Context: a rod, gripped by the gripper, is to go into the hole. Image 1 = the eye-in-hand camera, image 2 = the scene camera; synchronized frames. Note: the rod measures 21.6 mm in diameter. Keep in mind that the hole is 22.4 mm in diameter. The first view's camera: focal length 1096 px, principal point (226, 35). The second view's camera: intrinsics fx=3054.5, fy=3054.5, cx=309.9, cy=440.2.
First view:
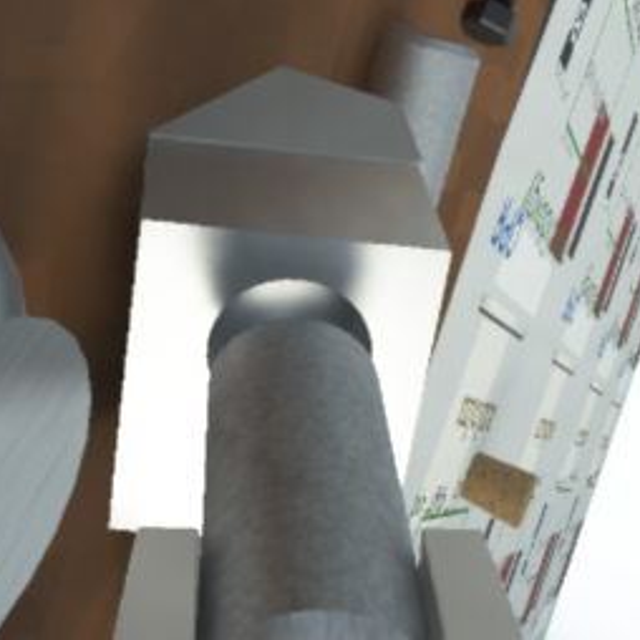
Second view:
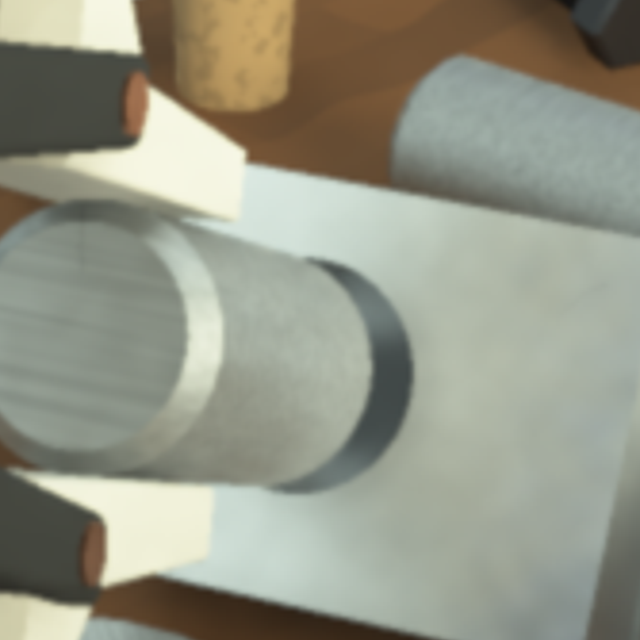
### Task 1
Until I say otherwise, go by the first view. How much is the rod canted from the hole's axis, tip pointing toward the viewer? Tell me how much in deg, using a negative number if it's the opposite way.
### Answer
-1
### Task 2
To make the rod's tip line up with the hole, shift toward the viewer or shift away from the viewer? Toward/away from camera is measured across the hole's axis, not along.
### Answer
away
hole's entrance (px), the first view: (288, 353)
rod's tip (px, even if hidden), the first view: (292, 383)
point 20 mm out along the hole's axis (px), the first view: (299, 459)
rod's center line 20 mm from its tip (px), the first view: (301, 498)
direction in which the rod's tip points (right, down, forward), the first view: [0.01, -0.33, 0.95]
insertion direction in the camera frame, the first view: [-0.01, -0.33, 0.94]
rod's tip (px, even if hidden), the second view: (262, 369)
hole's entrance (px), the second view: (298, 375)
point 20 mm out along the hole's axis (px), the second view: (234, 360)
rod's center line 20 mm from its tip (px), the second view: (192, 356)
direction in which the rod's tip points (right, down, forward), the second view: [0.28, 0.03, 0.96]
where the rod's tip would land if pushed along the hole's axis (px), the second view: (286, 374)
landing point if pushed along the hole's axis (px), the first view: (288, 346)
